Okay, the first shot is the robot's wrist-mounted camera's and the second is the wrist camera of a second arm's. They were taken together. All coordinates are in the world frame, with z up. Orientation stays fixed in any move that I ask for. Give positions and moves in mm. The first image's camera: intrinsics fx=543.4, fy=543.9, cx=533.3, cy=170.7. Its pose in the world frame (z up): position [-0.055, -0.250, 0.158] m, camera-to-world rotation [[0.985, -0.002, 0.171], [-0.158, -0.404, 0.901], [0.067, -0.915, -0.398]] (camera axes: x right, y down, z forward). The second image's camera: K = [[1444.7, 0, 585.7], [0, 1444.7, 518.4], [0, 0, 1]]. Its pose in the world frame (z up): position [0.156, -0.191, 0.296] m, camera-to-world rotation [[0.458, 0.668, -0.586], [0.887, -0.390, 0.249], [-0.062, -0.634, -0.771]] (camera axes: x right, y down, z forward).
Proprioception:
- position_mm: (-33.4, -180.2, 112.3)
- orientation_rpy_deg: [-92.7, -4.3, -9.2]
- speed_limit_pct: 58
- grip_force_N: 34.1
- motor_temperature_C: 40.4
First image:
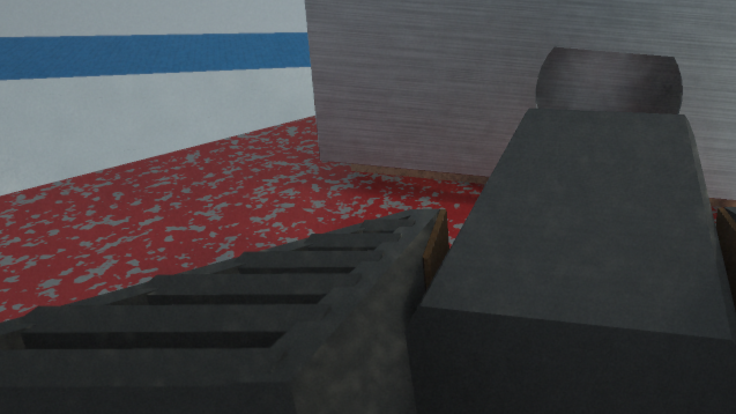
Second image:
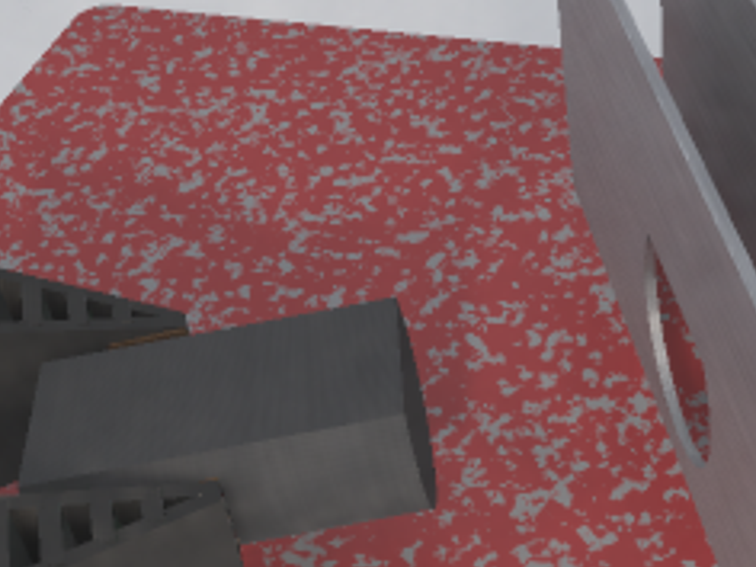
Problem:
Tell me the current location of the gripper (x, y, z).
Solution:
(-33.4, -180.2, 112.3)

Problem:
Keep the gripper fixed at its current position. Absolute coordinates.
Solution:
(-33.4, -180.2, 112.3)

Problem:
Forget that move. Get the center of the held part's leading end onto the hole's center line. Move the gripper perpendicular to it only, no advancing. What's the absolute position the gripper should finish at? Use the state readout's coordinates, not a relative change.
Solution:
(-30.5, -180.9, 113.7)
